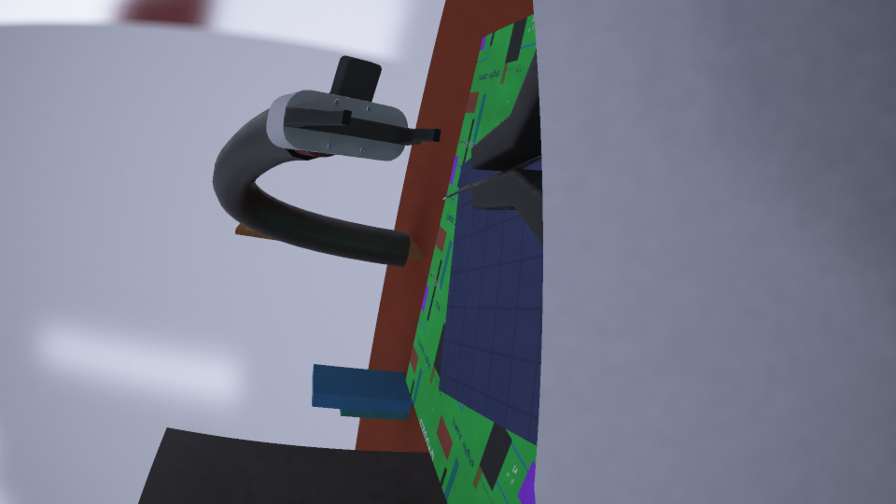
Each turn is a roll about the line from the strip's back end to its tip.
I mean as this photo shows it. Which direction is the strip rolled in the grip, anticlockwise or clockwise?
Anticlockwise
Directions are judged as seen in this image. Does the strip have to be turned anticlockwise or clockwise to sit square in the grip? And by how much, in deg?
29 degrees clockwise
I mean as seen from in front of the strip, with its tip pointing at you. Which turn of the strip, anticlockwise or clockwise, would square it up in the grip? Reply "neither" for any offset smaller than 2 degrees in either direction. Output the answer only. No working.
Anticlockwise
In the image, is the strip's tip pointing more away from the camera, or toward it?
Away
